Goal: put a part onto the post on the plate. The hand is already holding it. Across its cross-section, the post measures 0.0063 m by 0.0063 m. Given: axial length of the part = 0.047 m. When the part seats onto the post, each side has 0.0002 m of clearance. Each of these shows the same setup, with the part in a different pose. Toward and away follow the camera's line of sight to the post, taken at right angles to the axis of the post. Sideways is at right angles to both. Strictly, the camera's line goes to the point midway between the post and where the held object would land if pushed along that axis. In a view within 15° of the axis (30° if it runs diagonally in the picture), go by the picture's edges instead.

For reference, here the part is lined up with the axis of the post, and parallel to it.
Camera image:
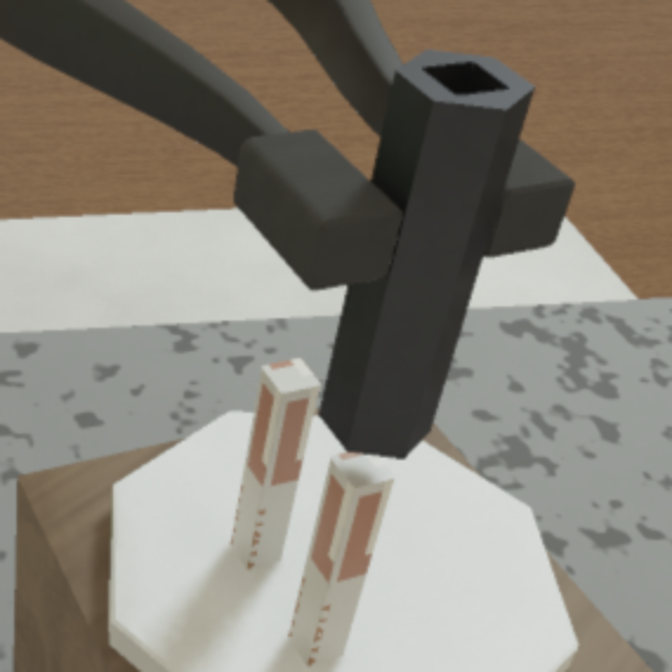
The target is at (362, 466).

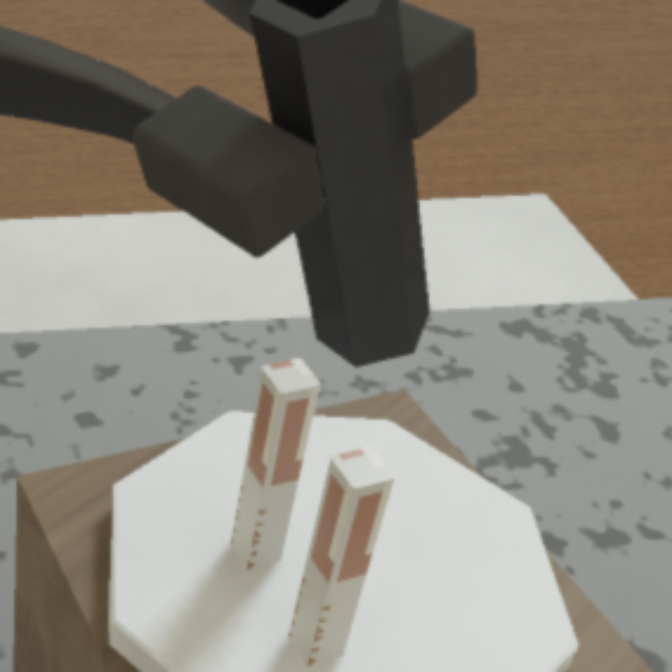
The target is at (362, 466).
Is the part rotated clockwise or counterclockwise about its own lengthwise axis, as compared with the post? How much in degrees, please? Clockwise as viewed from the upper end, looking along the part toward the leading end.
counterclockwise, 13°
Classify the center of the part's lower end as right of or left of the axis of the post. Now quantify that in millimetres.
left, 3.0 mm
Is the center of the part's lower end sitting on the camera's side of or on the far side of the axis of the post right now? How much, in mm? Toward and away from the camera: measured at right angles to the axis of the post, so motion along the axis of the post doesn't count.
far side, 4.0 mm
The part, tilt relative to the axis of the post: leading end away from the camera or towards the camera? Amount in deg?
away, 14°
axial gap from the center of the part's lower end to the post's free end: 19.1 mm

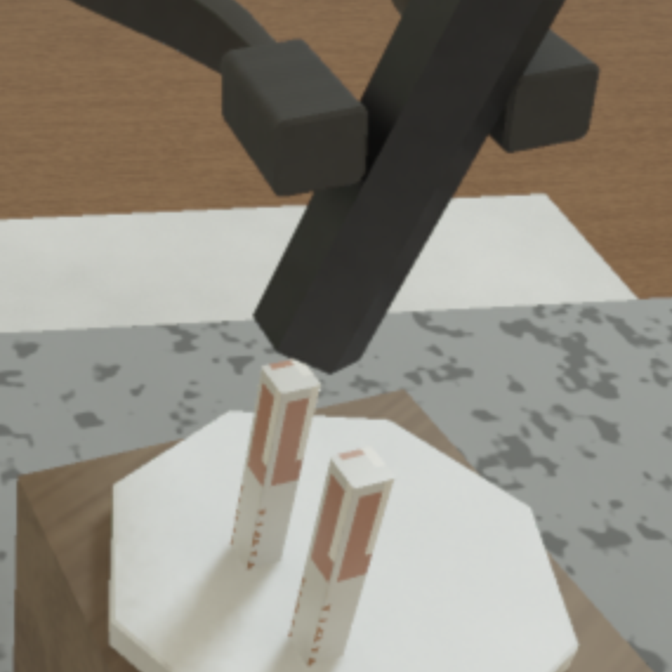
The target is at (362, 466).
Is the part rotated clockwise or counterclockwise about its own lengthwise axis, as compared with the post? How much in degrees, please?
clockwise, 3°
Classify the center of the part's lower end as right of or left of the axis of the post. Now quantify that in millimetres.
left, 10.5 mm
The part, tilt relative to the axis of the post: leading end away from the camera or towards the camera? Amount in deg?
towards, 9°
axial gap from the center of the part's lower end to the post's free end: 18.9 mm

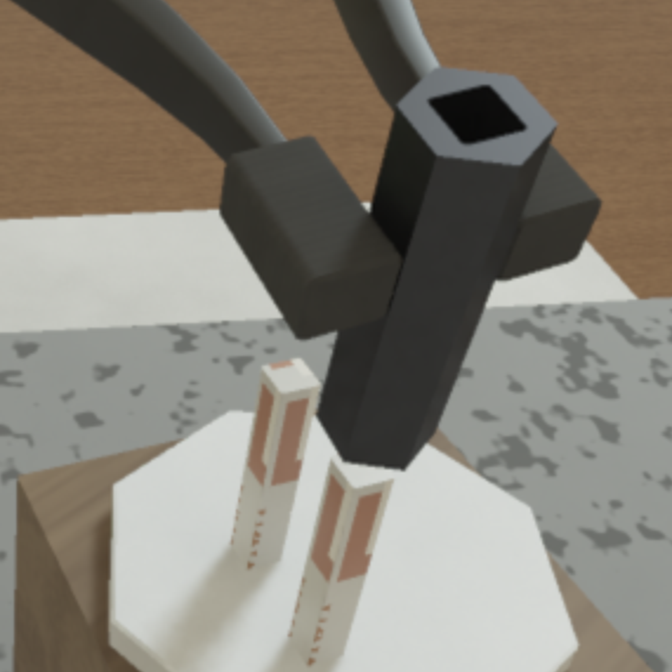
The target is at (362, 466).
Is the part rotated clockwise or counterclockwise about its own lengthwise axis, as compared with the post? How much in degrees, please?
0°
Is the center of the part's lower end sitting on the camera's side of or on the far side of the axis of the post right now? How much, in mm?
camera's side, 7.2 mm
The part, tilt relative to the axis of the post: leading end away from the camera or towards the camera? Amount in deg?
away, 13°
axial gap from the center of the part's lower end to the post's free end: 13.0 mm

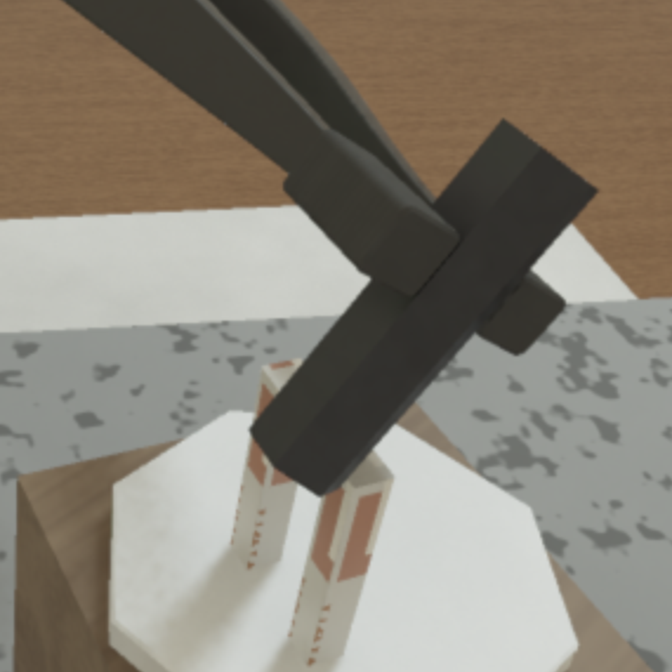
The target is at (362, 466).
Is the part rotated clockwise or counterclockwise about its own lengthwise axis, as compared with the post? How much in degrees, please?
clockwise, 1°
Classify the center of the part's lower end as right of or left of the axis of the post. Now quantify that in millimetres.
left, 8.8 mm
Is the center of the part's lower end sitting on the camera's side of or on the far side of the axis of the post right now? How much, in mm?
camera's side, 6.7 mm
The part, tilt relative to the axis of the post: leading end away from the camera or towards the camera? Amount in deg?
towards, 22°
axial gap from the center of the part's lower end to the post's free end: 4.0 mm

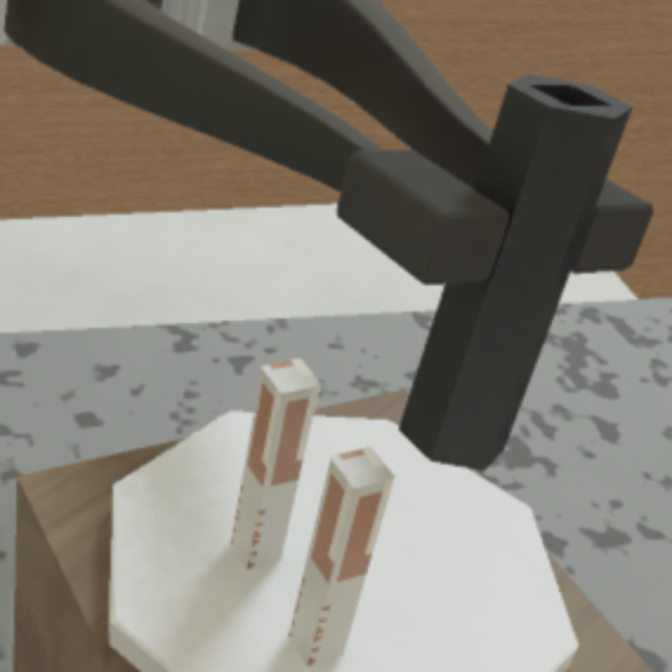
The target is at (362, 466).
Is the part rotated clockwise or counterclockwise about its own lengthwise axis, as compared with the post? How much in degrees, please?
counterclockwise, 1°
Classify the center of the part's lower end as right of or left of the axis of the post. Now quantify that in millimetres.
right, 9.8 mm
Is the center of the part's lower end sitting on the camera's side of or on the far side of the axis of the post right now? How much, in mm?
far side, 7.6 mm
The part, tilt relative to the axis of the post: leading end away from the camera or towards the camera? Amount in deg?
towards, 9°
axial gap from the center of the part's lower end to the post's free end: 1.9 mm

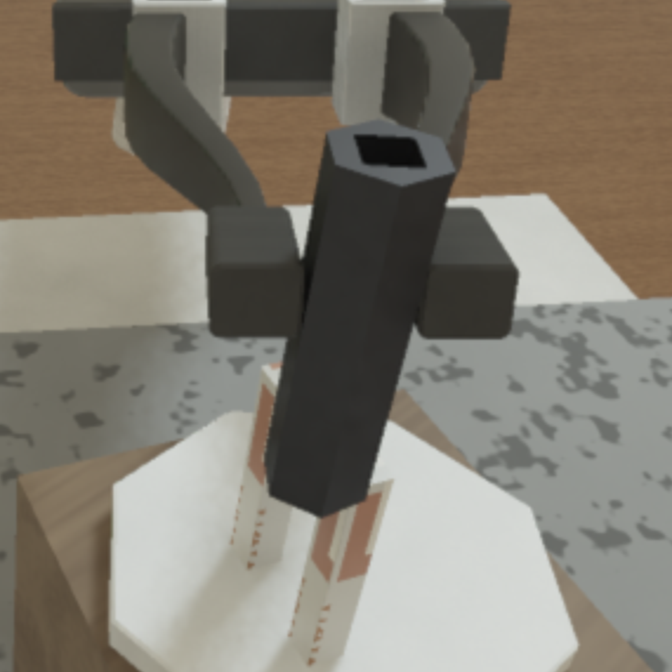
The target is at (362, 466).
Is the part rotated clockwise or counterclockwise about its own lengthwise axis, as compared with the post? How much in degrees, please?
clockwise, 22°
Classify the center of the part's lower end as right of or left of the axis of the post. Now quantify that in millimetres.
left, 5.6 mm
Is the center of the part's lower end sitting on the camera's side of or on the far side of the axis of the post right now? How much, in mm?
camera's side, 5.1 mm
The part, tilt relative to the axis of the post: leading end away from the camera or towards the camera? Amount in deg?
0°
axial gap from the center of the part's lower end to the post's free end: 0.1 mm

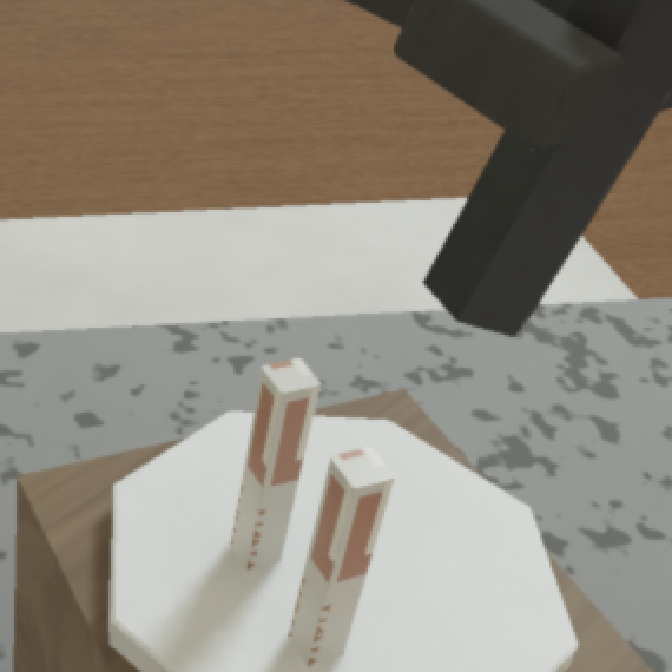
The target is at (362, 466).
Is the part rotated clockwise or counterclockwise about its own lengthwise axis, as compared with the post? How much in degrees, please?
counterclockwise, 4°
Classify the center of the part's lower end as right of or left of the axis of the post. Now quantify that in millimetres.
right, 7.7 mm
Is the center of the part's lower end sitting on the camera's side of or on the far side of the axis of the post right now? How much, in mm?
far side, 5.1 mm
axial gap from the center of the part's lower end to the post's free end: 25.7 mm
